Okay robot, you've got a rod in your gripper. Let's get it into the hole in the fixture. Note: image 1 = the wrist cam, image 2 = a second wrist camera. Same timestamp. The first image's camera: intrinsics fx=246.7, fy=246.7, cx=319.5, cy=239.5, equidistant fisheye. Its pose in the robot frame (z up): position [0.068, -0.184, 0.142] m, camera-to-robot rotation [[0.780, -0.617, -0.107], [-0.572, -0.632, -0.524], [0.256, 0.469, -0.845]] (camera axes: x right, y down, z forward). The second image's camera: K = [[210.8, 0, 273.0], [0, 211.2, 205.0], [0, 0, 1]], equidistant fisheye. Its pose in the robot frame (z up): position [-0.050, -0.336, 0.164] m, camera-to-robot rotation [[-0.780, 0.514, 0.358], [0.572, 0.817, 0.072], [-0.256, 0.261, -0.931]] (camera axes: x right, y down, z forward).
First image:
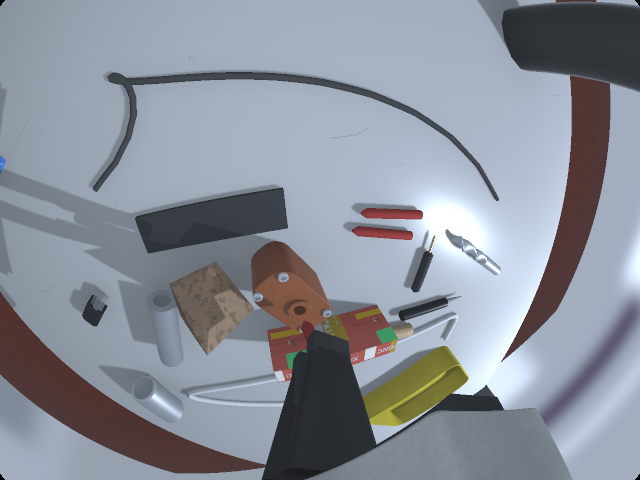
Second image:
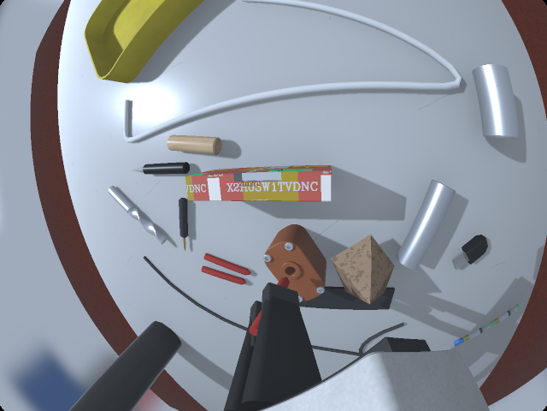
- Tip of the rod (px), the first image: (304, 322)
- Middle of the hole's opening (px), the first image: (299, 310)
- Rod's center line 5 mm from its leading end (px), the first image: (307, 328)
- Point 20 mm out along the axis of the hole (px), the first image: (306, 335)
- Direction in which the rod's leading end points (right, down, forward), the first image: [-0.35, -0.43, 0.83]
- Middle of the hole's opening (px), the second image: (290, 271)
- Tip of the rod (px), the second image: (286, 278)
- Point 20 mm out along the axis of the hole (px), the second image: (284, 287)
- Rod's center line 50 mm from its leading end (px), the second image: (255, 331)
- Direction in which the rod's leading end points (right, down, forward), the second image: [0.35, -0.28, 0.89]
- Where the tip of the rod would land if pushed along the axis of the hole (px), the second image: (289, 270)
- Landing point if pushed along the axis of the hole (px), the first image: (301, 310)

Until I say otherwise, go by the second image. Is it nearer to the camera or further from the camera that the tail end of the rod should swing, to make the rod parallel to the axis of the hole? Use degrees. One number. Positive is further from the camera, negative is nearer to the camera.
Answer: -2.9

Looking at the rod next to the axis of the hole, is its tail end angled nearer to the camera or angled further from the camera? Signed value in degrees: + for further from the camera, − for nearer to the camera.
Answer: 2.9

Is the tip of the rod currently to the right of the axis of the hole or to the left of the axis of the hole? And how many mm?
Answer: Left, 1.1 mm

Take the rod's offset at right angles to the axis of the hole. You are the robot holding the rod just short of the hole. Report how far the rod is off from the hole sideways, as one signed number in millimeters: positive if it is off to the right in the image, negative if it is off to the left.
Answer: -1.1 mm

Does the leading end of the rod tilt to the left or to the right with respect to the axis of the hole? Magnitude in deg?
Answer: Right, 5.4°

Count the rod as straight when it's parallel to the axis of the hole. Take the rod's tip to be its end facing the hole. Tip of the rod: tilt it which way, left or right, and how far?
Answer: 5.4° to the left
